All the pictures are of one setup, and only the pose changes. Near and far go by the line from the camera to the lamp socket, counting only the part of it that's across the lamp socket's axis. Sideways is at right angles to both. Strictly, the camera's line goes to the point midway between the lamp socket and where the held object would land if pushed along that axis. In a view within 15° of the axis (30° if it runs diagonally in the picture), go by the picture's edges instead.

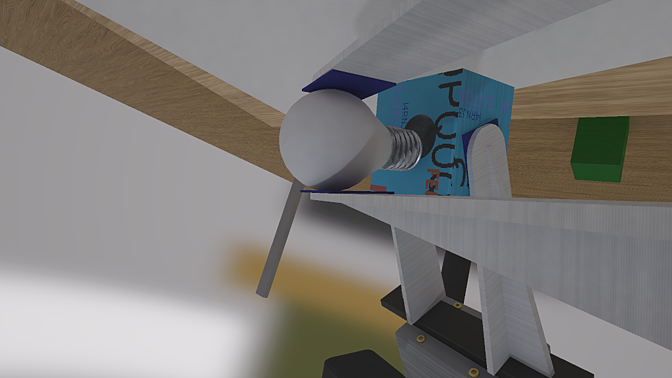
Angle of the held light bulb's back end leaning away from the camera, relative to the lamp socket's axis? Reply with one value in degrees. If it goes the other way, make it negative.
0
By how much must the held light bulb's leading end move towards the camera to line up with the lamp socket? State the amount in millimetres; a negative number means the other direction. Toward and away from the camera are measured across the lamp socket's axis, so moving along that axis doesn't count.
+0.8
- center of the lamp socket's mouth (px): (418, 136)
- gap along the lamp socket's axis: 3.8 mm

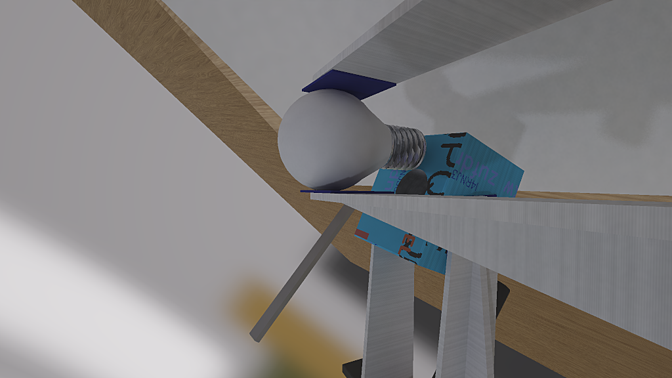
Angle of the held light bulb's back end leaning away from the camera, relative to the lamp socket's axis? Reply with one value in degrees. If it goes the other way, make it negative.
-9
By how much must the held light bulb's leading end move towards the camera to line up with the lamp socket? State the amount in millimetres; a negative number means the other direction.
+5.8
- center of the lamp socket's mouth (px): (410, 190)
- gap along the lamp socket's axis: 4.5 mm

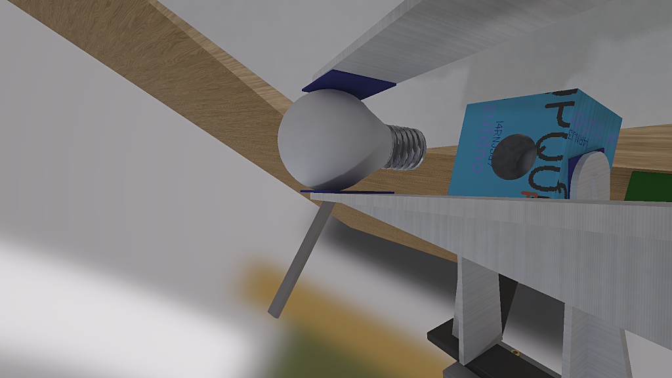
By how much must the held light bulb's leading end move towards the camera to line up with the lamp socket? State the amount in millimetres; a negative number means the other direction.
+20.8
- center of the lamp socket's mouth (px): (512, 156)
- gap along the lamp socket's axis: 30.1 mm

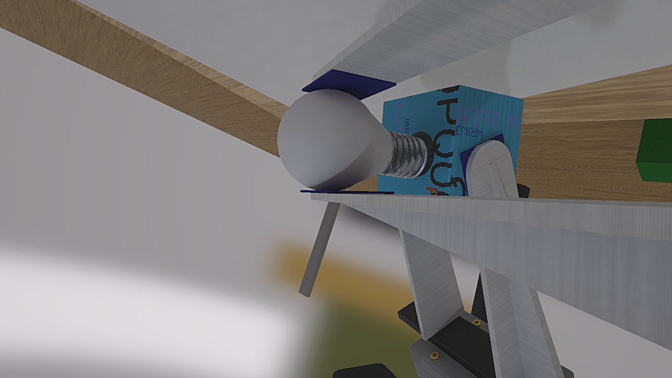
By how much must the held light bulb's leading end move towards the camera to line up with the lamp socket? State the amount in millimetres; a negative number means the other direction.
-1.3
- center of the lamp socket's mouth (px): (418, 154)
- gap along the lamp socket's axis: 3.1 mm

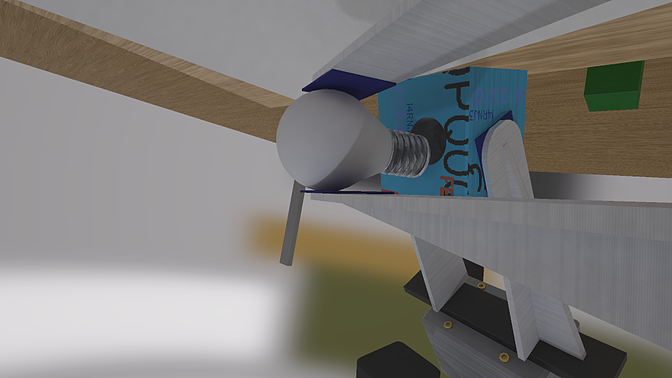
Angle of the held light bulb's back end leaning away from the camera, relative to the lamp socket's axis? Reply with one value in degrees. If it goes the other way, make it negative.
+10
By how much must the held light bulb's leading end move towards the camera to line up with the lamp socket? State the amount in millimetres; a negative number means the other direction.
+3.2
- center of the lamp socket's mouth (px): (426, 141)
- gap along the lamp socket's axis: 2.5 mm

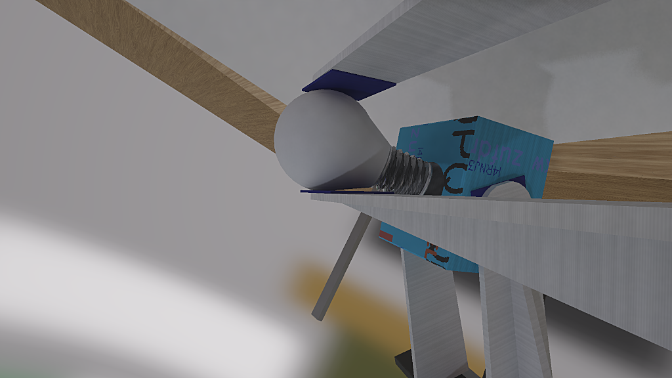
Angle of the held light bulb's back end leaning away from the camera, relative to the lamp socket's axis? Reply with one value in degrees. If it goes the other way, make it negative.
+14
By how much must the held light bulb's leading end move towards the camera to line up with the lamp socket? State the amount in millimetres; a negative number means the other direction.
-0.4
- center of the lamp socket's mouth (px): (427, 186)
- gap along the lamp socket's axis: 3.3 mm

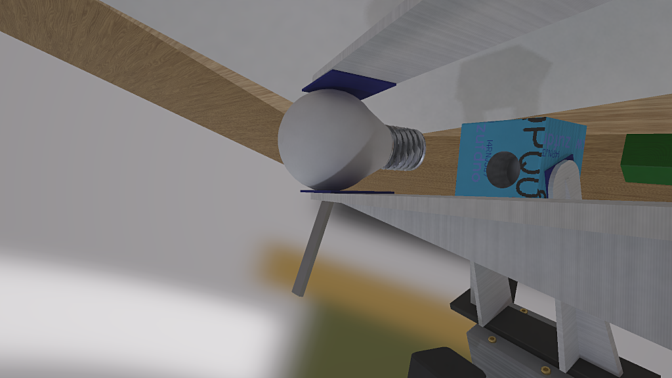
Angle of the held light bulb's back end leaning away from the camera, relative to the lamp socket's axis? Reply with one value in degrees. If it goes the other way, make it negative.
0
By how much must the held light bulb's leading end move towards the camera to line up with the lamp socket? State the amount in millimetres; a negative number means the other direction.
-0.4
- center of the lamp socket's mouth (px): (502, 169)
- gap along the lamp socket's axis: 59.3 mm

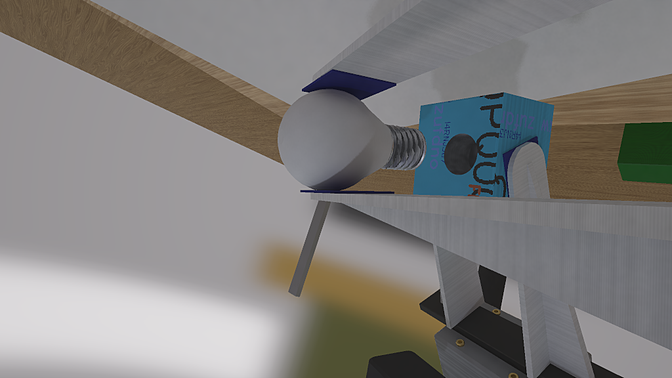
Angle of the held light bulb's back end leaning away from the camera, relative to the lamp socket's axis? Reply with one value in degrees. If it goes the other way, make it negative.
0
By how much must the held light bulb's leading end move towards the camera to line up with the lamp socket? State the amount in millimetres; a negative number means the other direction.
0.0
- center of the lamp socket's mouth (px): (459, 154)
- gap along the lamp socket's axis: 27.2 mm
